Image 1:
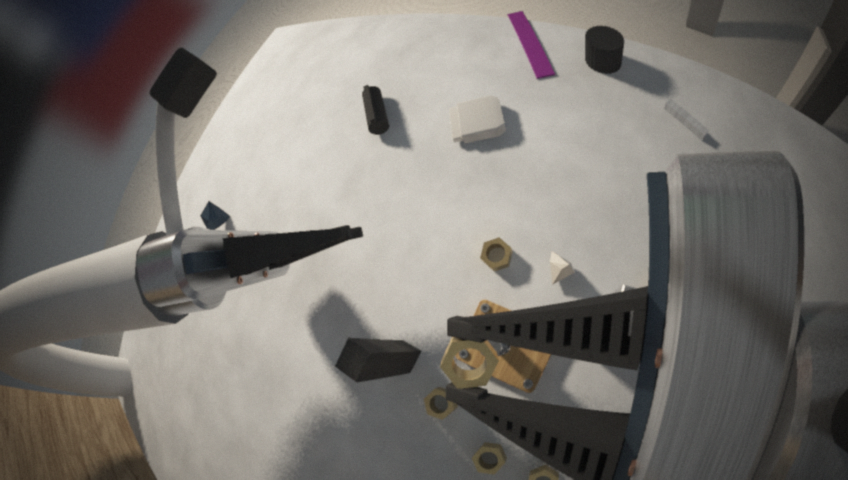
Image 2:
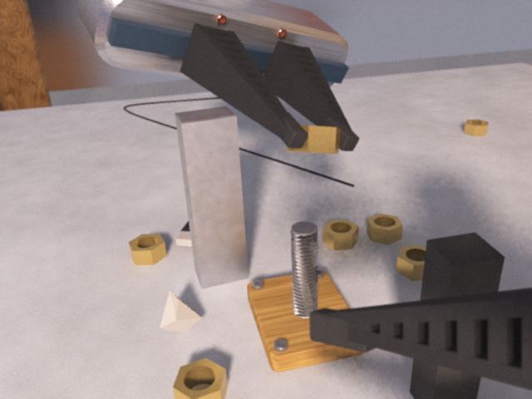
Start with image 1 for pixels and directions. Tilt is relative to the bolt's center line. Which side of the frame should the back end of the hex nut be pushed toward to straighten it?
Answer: Left

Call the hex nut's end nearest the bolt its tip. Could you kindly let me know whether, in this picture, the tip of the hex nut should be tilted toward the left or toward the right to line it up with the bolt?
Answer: The tip should be tilted toward the right.

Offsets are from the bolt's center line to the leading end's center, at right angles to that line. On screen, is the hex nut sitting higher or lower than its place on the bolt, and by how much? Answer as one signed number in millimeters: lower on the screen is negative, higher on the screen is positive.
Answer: -3 mm

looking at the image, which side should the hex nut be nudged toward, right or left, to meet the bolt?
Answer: right

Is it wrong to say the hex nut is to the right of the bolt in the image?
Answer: Yes

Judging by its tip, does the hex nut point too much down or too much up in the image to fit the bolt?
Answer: up
